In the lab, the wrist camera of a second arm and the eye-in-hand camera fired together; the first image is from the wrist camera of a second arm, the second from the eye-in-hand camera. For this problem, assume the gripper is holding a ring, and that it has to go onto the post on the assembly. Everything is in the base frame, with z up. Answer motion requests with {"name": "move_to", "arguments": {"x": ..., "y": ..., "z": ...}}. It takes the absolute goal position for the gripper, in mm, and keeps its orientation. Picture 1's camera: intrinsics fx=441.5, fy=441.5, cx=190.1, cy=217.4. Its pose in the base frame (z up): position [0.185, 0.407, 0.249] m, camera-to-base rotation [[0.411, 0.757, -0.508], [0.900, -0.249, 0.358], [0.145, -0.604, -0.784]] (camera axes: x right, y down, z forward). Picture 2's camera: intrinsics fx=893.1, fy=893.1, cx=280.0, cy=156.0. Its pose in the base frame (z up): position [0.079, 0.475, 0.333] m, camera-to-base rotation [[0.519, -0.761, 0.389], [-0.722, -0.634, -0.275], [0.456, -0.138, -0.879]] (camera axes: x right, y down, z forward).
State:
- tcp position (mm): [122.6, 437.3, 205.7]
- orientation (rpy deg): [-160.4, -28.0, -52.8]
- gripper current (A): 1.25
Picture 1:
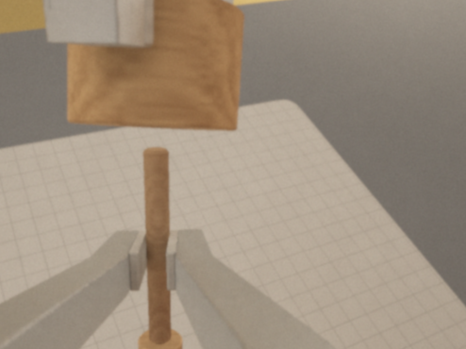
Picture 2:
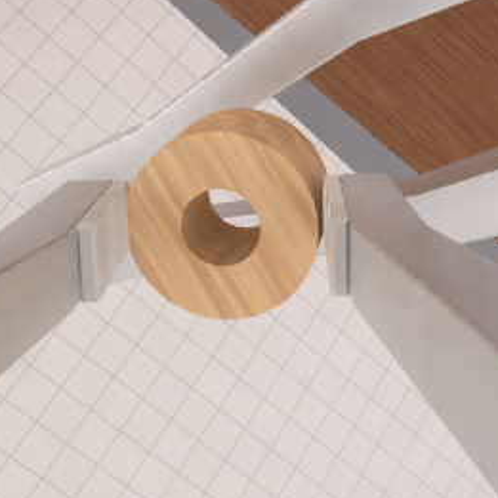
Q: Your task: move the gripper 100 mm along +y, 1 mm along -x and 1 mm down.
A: {"name": "move_to", "arguments": {"x": 121.6, "y": 537.3, "z": 204.7}}
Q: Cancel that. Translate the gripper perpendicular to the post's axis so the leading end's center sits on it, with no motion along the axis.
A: {"name": "move_to", "arguments": {"x": 90.4, "y": 452.3, "z": 183.0}}
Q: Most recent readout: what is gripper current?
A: 1.25 A
